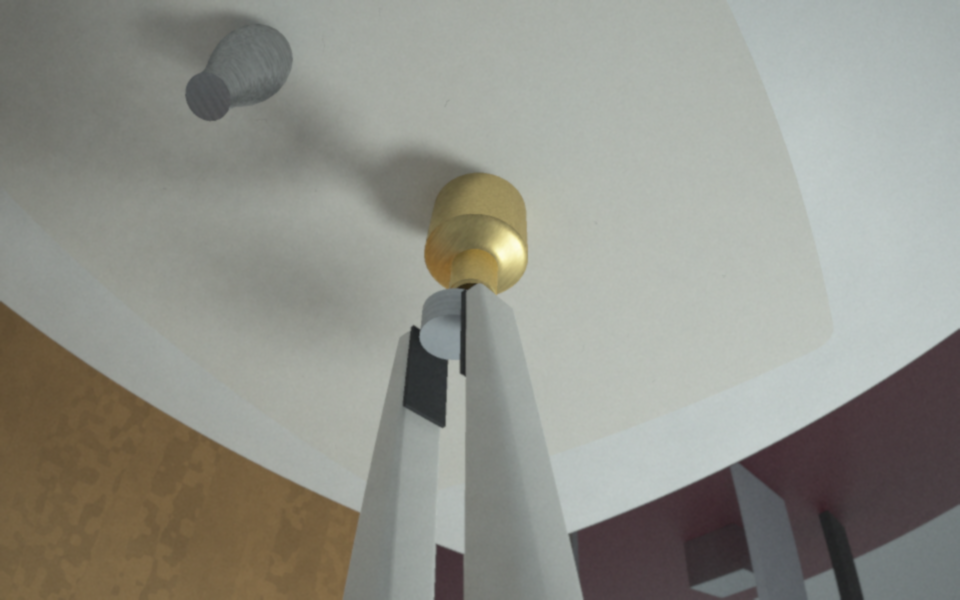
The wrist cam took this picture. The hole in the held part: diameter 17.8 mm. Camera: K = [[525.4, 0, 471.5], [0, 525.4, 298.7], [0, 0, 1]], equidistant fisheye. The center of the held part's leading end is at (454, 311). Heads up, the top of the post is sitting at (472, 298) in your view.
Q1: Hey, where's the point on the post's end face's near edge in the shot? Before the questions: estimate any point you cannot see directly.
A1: (474, 279)
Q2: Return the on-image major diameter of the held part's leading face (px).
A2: 64
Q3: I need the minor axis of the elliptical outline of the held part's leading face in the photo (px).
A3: 45
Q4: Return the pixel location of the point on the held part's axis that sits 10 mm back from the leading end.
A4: (453, 334)
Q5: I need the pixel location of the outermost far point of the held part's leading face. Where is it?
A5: (452, 333)
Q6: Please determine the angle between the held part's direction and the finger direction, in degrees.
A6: 0.0
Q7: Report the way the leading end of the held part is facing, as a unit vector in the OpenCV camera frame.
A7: [0.00, -0.69, 0.72]
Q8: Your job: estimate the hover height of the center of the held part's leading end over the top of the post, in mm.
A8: 12.5
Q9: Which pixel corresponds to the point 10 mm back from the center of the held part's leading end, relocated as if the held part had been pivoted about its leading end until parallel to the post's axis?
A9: (451, 333)
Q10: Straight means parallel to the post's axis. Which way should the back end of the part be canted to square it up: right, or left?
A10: It should be canted left.
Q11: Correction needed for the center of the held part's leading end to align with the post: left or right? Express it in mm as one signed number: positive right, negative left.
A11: 5.4
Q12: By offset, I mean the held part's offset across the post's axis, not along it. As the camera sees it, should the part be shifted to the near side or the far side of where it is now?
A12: the far side
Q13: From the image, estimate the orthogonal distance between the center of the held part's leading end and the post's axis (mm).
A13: 7.1
